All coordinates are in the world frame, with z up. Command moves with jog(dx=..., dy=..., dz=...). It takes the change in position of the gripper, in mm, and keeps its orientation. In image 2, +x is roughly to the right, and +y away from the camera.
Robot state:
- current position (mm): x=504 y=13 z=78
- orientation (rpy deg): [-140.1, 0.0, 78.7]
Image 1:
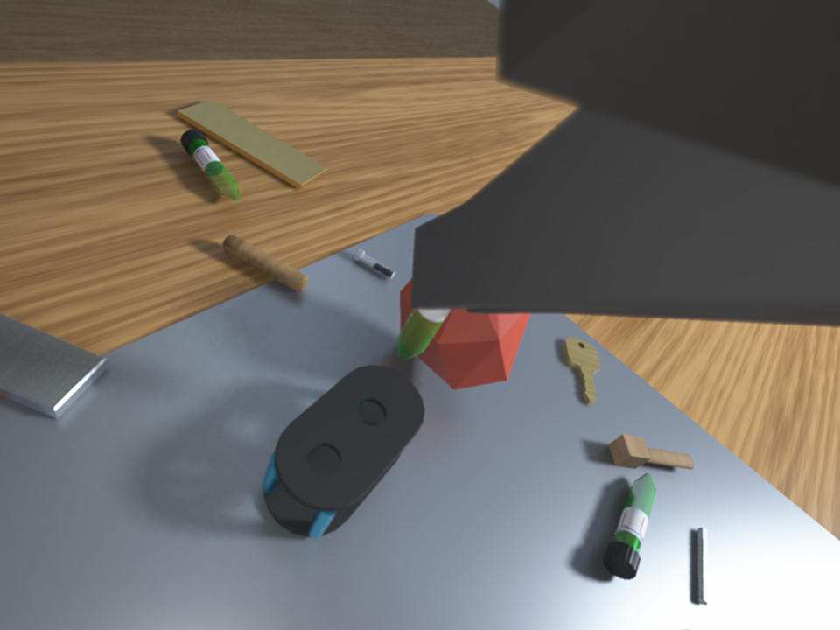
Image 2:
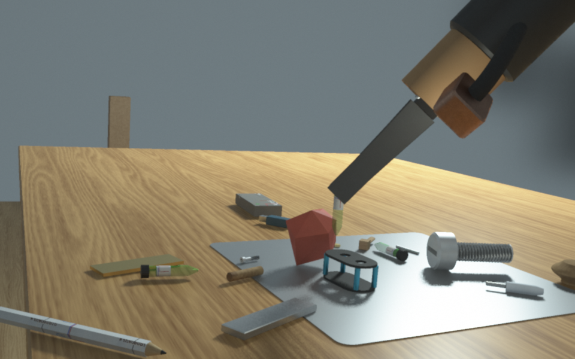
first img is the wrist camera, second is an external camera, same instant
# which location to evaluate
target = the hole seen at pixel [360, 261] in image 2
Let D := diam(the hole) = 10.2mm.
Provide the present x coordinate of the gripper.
504 mm
